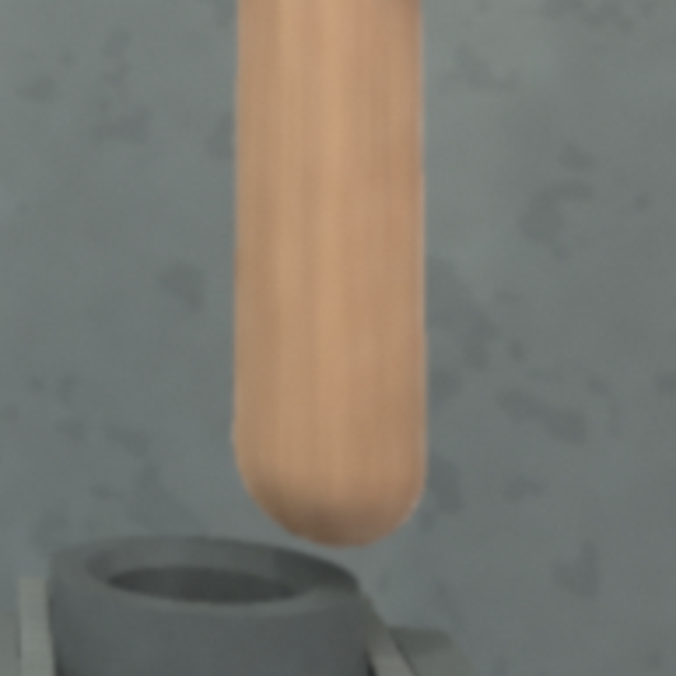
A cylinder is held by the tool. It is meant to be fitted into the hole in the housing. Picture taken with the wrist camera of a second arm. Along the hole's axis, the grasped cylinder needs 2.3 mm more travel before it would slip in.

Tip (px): (326, 542)
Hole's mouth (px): (198, 570)
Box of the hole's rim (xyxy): [103, 547, 297, 597]
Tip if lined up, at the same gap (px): (195, 532)
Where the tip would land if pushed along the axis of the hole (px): (330, 582)
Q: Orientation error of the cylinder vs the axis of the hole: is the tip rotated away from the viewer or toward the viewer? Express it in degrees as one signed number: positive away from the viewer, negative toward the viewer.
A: 1.6
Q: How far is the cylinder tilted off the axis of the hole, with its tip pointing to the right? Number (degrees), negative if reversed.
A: -4.9
